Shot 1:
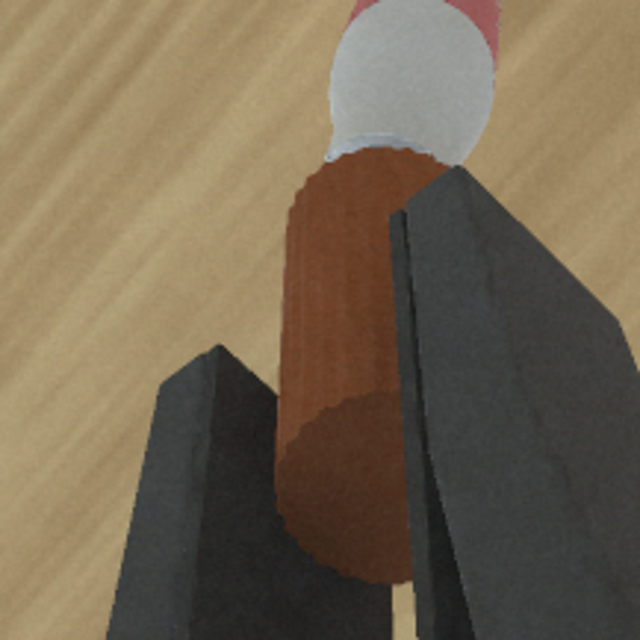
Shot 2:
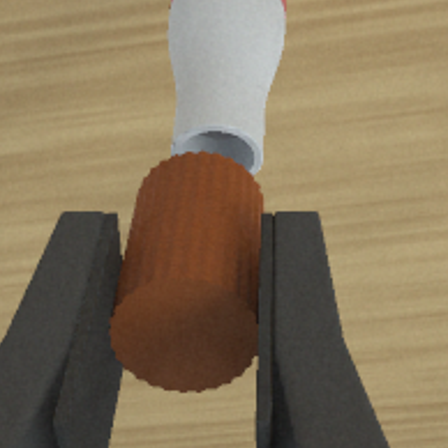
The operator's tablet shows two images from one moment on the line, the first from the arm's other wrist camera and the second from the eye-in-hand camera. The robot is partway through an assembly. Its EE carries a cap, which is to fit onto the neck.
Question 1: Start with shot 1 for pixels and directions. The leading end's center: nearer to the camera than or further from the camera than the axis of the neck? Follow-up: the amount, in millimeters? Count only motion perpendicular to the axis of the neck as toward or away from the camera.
Nearer, 2 mm

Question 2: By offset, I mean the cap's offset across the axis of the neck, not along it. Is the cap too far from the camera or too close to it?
Too close to the camera, by 2 mm.

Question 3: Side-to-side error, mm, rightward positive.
1 mm

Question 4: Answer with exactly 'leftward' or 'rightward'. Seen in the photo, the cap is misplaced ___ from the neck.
rightward

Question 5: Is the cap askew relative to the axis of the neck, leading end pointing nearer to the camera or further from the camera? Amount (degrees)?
Nearer, 9°

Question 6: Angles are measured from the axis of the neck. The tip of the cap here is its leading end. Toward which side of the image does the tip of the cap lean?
Left

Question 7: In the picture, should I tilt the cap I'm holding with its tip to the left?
No
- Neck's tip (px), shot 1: (383, 200)
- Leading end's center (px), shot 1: (383, 230)
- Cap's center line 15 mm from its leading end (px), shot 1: (391, 344)
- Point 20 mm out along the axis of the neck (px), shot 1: (359, 302)
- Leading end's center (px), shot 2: (200, 204)
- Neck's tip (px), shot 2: (216, 157)
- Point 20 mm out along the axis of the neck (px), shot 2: (209, 256)
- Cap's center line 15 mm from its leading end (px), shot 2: (193, 265)
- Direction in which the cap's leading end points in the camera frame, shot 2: [0.00, -0.47, 0.88]
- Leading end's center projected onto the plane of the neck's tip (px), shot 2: (204, 160)
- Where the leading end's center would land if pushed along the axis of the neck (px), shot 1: (394, 185)
